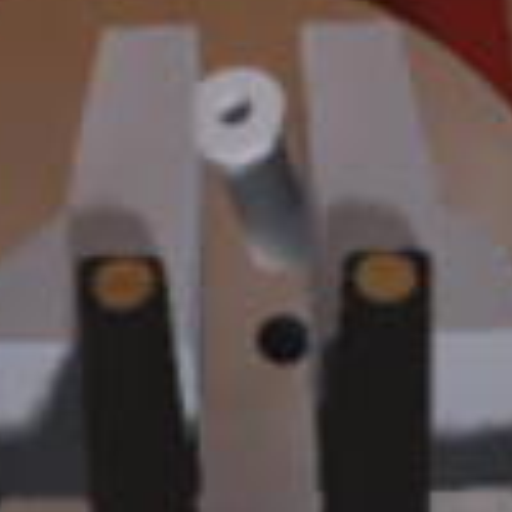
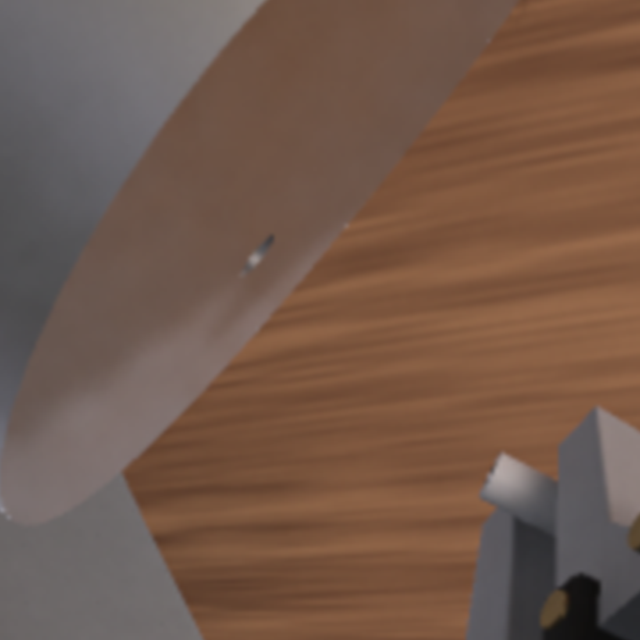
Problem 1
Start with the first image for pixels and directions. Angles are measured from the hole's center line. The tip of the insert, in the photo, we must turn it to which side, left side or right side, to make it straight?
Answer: left
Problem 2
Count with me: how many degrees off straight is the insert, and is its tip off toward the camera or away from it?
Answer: 3 degrees, toward the camera.
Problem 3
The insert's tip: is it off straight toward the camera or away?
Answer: Toward, by 3°.
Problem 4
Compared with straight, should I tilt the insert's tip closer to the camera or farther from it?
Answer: Farther from the camera.
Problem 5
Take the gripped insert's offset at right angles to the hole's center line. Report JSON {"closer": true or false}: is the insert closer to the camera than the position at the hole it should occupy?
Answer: {"closer": true}
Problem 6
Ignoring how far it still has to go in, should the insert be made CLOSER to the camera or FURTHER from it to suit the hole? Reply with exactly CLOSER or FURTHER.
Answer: FURTHER
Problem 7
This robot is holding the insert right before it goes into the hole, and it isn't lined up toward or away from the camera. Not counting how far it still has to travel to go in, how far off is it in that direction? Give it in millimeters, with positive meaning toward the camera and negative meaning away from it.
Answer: +7.4 mm
